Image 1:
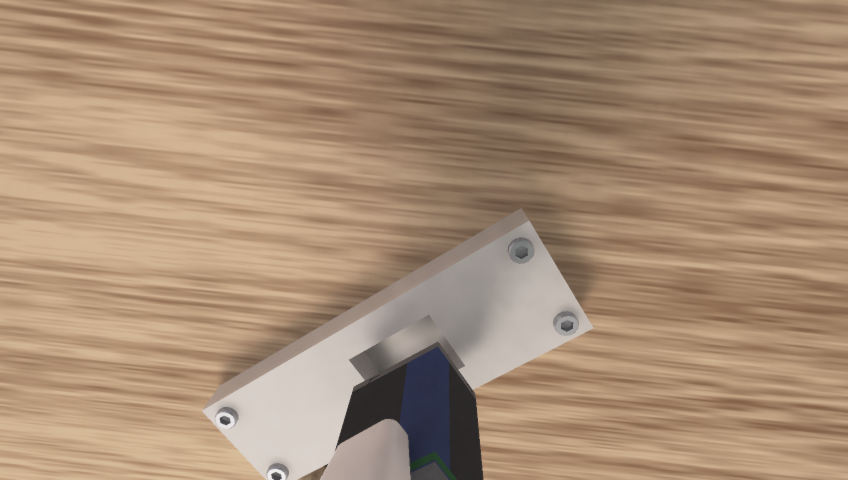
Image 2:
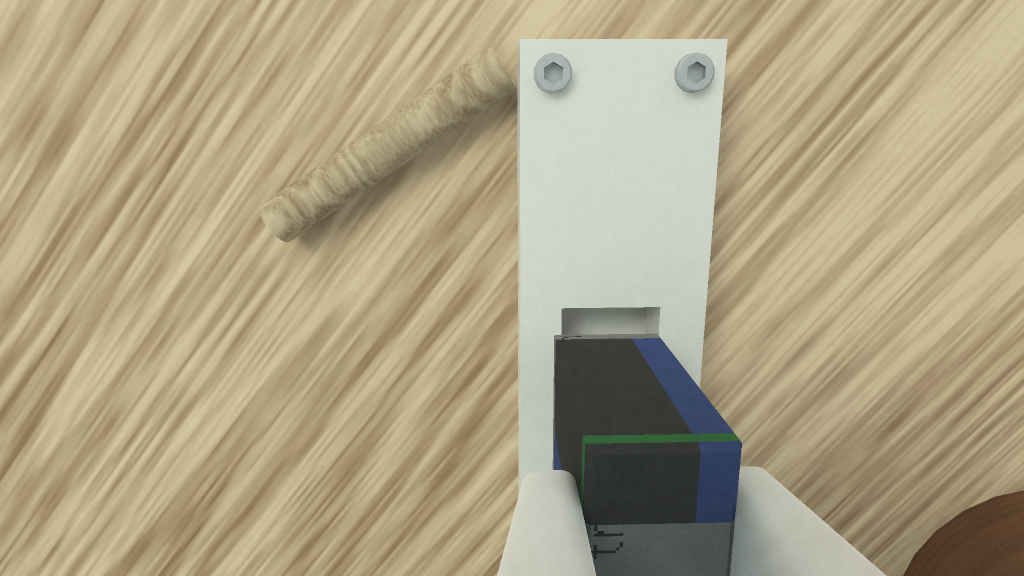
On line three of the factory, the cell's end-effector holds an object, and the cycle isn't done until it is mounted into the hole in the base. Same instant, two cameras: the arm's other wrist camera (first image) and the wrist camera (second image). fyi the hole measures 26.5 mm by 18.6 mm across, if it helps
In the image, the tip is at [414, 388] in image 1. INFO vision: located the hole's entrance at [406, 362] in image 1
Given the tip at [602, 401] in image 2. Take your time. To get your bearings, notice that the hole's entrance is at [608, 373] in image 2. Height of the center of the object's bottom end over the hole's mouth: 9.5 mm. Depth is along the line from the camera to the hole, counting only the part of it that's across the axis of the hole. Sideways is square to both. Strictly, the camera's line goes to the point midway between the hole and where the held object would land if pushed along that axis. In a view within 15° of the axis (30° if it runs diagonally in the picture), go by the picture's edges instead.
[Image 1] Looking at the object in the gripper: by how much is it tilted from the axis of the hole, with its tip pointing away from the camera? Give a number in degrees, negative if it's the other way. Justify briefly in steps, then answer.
Tip at [414, 388]
20 mm back along its center line: [408, 444]
If it were straight, that would be at [410, 443]
The difference has a component of 0.7 px away from the camera
At about 3.66 px/mm, that's 0.7 / 3.66 = 0.2 mm
Its tail end leans asin(0.2 / 20) = 1° that way, so its tip points toward the camera
Answer: -1

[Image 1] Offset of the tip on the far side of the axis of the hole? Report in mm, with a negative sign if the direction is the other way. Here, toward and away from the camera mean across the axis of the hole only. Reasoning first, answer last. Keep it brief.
Image 1: tip at [414, 388], hole at [406, 362]
Image 2: tip at [602, 401], hole at [608, 373]
Let g be the gap along the axis, d the offset away from image 1's camera, and s the offset to the right in image 1
s ≈ 2.7 mm
In image 1 it looks 6.1 mm out along the axis: 0.55 g + 0.84 d - 0.02 s = 6.1
In image 2 it looks 4.2 mm out along the axis: 0.42 g - 0.8 d + 0.43 s = 4.2
Solving: g = 9.4 mm, d = 1.2 mm
Answer: 1.2

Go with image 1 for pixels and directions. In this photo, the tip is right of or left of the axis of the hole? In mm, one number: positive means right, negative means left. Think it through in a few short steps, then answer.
Tip at [414, 388], hole at [406, 362]
Gap along the axis ≈ 9.5 mm
Pushed straight in, it lands at [416, 367]
Its miss has a component of 9.8 px right
Scale that way ≈ 3.61 px/mm
Offset = 9.8 / 3.61 = 2.7 mm
Answer: 2.7

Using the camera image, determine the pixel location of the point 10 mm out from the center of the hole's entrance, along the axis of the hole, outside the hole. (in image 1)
[404, 384]

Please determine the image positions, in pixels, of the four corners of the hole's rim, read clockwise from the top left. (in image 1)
[348, 359], [428, 314], [465, 366], [386, 407]

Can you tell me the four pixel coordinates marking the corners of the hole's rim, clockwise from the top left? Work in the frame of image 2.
[561, 308], [660, 307], [652, 434], [559, 435]

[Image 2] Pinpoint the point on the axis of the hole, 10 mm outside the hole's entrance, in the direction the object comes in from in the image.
[618, 395]

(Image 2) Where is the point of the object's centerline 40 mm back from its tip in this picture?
[658, 543]

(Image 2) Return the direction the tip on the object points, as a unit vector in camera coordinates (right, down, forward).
[-0.03, -0.25, 0.97]

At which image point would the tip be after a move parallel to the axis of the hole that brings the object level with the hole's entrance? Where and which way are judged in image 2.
[594, 379]
